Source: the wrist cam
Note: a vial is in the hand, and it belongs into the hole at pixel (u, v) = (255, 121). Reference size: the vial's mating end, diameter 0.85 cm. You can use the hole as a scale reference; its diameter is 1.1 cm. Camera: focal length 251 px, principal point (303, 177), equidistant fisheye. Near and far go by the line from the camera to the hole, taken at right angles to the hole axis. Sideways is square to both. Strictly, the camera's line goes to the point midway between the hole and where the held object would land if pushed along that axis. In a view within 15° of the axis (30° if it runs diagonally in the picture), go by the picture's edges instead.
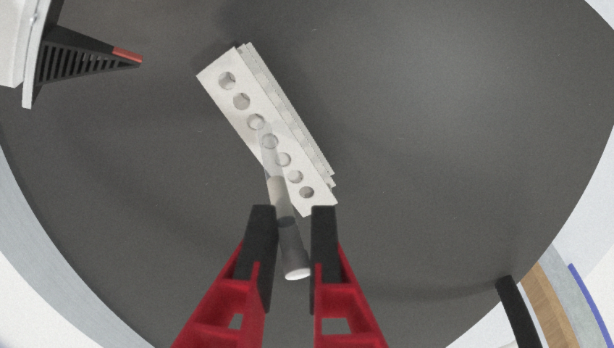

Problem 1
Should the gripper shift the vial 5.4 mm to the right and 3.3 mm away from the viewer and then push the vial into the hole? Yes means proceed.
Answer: No. That move goes the wrong way. Swing the vial's tail end 21° to the left and 4° toward the viewer, pivoting on its tip. Move the vial 5.4 mm to the left and 3.3 mm away from the viewer. Then push it straight in.

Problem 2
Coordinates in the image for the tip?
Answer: (263, 126)

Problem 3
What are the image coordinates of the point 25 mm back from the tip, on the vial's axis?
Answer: (269, 154)

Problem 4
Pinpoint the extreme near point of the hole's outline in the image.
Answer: (259, 114)

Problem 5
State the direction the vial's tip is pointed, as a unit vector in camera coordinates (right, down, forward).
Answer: [-0.24, -0.72, 0.65]

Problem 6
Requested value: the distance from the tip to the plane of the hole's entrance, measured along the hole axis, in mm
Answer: 7.6

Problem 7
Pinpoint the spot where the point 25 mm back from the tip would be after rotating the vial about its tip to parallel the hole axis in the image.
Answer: (254, 145)

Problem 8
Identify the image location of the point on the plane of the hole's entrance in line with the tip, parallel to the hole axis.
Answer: (265, 121)
